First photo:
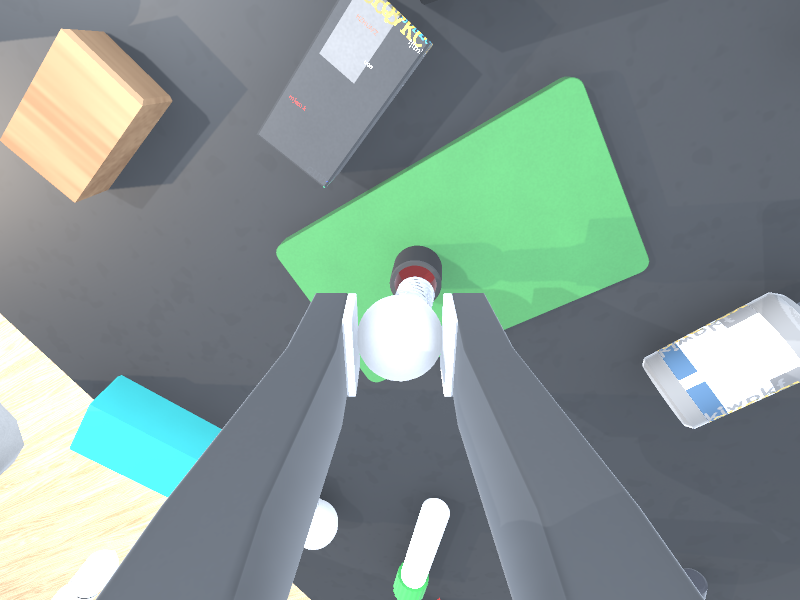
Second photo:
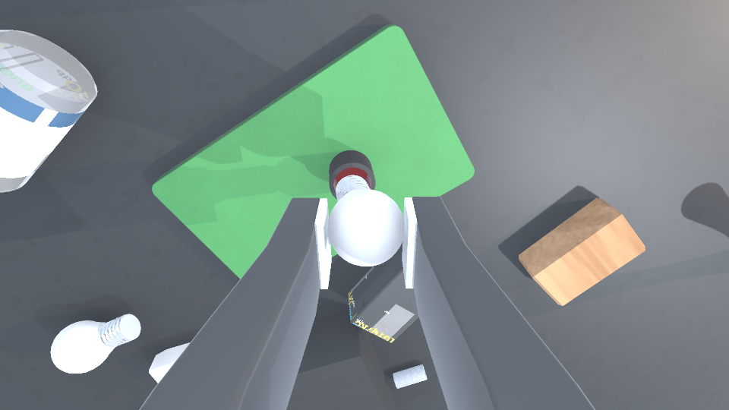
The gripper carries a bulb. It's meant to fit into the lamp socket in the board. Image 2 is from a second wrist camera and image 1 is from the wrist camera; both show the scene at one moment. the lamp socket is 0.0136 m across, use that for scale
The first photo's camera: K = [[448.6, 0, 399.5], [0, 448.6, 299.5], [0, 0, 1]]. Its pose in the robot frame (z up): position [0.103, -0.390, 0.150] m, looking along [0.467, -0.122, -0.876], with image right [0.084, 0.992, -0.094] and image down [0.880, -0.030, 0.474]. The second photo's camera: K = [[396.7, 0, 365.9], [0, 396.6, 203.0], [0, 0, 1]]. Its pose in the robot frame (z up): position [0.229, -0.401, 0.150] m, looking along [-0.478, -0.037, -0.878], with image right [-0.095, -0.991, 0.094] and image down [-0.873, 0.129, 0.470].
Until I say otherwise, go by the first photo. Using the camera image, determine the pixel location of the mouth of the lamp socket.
x=415, y=284
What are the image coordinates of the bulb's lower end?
x=416, y=292
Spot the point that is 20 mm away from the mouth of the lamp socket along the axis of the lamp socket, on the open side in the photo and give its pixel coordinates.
x=410, y=316
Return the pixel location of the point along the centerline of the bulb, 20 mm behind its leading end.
x=404, y=326
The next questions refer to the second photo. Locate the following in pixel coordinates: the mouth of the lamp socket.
x=352, y=184
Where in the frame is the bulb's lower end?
x=351, y=189
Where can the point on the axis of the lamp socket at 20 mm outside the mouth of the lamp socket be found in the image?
x=356, y=211
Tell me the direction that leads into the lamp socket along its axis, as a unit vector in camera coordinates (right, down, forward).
[-0.09, -0.47, 0.88]
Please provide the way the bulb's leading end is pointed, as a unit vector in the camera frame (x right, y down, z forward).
[-0.20, -0.46, 0.87]
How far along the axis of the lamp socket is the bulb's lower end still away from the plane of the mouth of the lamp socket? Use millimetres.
4.9 mm
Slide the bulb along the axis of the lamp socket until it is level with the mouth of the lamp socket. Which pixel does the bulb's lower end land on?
x=350, y=183
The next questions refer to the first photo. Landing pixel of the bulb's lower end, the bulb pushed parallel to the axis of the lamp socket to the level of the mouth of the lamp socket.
x=417, y=285
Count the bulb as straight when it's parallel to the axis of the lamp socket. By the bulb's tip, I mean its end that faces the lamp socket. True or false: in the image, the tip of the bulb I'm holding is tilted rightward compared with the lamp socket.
True
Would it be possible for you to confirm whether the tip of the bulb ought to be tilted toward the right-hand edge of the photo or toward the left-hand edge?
It ought to be tilted toward the left-hand edge.
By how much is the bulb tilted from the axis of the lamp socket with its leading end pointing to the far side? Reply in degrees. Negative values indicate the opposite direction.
-1
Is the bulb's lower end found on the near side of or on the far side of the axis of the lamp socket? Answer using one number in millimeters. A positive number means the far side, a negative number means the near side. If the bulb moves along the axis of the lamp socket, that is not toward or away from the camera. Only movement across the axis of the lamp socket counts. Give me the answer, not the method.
0.3
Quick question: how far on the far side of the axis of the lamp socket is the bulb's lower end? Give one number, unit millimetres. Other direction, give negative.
0.3
